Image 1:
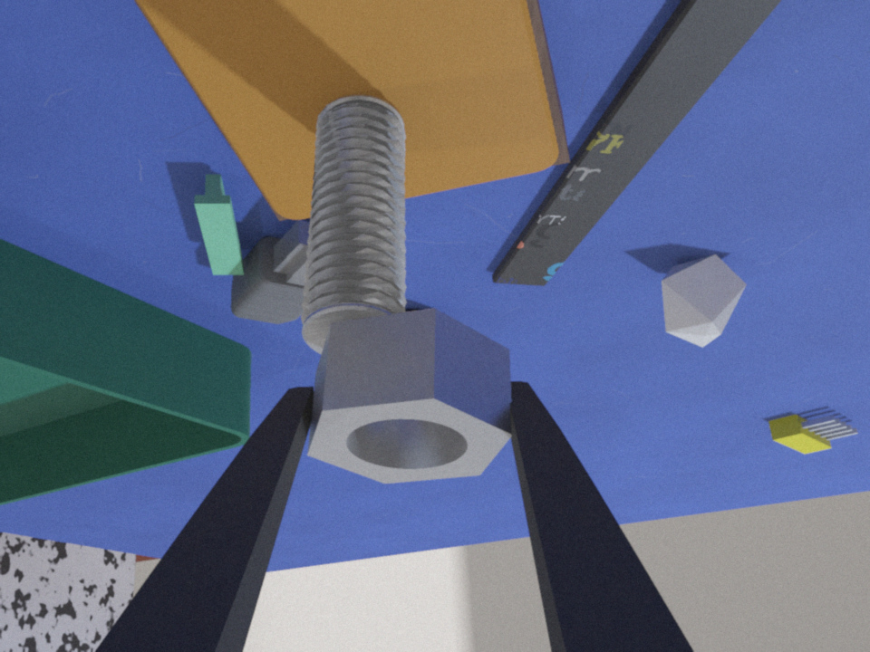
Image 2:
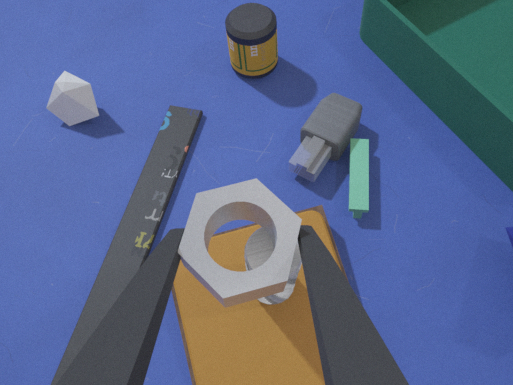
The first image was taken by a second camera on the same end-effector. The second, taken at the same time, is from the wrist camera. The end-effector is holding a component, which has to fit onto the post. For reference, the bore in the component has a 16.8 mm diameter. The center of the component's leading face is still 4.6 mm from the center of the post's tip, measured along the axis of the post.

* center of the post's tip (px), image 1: [353, 336]
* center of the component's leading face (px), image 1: [410, 359]
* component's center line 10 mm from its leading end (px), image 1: [407, 421]
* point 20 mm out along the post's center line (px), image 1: [348, 459]
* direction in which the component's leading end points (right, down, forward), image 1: [0.02, -0.85, 0.53]
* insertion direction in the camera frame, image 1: [-0.02, -0.84, 0.55]
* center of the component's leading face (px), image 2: [240, 251]
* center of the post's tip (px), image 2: [273, 252]
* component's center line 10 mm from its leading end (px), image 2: [240, 240]
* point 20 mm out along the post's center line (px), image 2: [275, 231]
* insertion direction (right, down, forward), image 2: [0.01, 0.34, 0.94]
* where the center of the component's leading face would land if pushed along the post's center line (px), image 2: [241, 255]
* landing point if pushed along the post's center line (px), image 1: [409, 333]
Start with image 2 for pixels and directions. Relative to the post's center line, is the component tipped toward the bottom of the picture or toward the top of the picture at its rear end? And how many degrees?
1° up
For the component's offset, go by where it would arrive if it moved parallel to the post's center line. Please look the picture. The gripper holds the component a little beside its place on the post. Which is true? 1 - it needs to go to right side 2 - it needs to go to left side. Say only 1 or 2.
1
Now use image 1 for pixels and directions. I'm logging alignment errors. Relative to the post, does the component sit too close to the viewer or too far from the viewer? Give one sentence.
It sits too close to the viewer.
